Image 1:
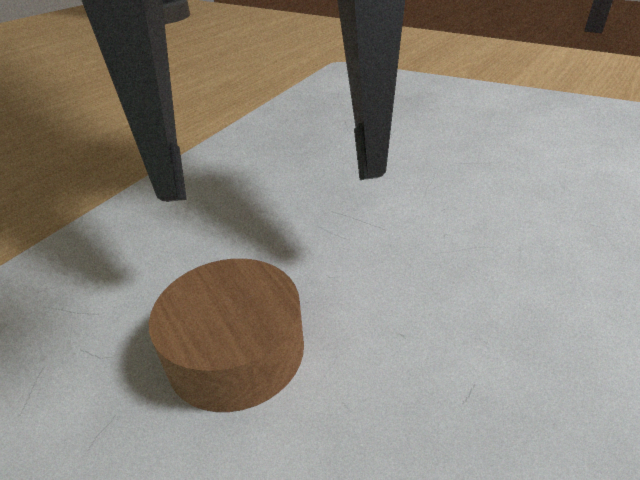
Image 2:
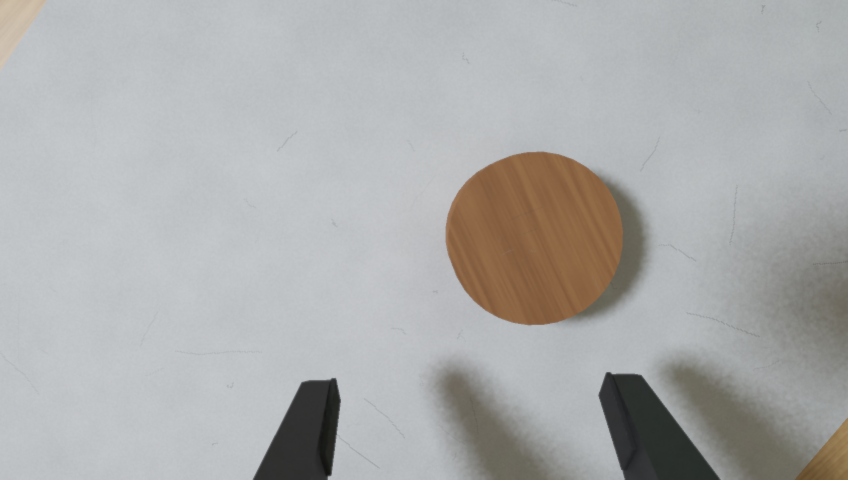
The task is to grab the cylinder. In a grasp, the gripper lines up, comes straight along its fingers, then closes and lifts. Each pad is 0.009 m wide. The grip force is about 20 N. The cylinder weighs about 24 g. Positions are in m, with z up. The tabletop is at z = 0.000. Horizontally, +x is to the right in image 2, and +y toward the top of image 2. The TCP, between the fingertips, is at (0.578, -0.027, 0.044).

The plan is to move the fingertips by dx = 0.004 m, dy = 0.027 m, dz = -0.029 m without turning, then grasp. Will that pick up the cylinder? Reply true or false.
false
